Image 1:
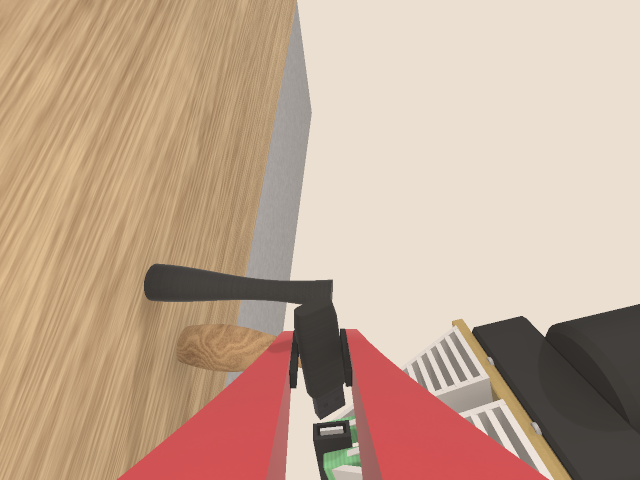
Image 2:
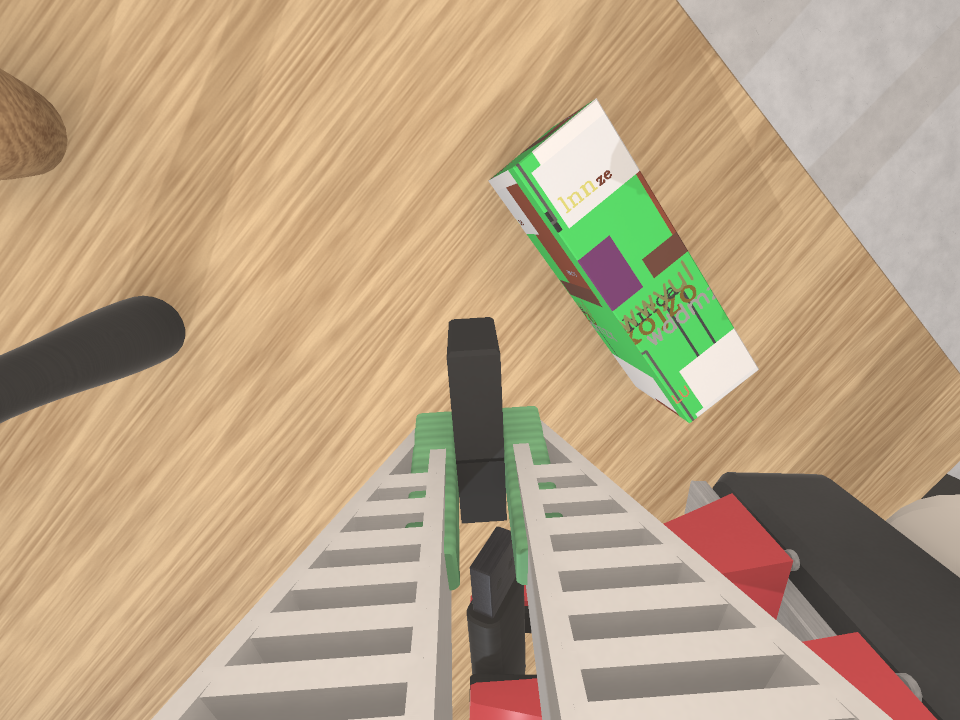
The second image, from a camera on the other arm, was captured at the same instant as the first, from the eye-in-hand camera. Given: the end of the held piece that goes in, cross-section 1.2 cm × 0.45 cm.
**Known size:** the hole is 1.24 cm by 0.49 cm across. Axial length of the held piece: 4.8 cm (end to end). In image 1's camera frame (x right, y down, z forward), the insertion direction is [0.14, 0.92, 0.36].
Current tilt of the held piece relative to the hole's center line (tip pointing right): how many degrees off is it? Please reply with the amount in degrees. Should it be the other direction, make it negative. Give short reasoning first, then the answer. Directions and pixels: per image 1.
Tip at (330, 409)
30 mm back along its center line: (320, 348)
If it were straight, that would be at (320, 348)
The difference has a component of 0.0 px right
At about 2.73 px/mm, that's 0.0 / 2.73 = 0.0 mm
Its rear end leans asin(0.0 / 30) = 0° that way
So: 0

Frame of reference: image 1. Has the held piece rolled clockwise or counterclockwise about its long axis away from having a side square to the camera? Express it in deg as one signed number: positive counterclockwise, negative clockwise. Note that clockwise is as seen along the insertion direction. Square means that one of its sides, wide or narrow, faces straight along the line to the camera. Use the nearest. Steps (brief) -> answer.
Across its tip, its midline runs from (317, 416) to (342, 401)
Square to the camera, that would run from (315, 411) to (345, 406)
So it's rolled about 24° counterclockwise
So: 24

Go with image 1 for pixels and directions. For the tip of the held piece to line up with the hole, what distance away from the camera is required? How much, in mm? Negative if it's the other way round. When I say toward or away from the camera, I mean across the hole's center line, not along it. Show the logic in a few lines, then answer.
Image 1: tip at (330, 409), hole at (331, 429)
Image 2: tip at (493, 548), hole at (482, 494)
Let g be the gap along the axis, d the offset away from image 1's camera, and s the offset to the right in image 1
s ≈ 1.0 mm
In image 1 it looks 6.9 mm out along the axis: 0.65 g + 0.76 d = 6.9
In image 2 it looks 1.5 mm across the axis (right is positive): -0.99 d - 0.11 s = 1.5
Solving: g = 12.5 mm, d = -1.6 mm
So: 1.6

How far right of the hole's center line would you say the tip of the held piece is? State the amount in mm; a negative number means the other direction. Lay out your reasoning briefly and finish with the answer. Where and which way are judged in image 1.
Tip at (330, 409), hole at (331, 429)
Gap along the axis ≈ 12.6 mm
Pushed straight in, it lands at (334, 431)
Its miss has a component of 2.5 px right
Scale that way ≈ 2.42 px/mm
Offset = 2.5 / 2.42 = 1.0 mm
So: 1.0

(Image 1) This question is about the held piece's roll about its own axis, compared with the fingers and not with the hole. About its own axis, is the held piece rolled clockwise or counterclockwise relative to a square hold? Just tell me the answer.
Counterclockwise

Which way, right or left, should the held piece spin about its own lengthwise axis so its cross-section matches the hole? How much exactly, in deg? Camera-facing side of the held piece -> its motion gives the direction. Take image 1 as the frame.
Left, 30°

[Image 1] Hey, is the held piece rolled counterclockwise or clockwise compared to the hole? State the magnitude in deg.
Counterclockwise, 30°
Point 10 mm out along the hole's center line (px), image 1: (328, 411)
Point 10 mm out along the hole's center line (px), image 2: (485, 534)
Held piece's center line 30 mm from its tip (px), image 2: (499, 649)
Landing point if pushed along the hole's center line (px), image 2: (490, 497)
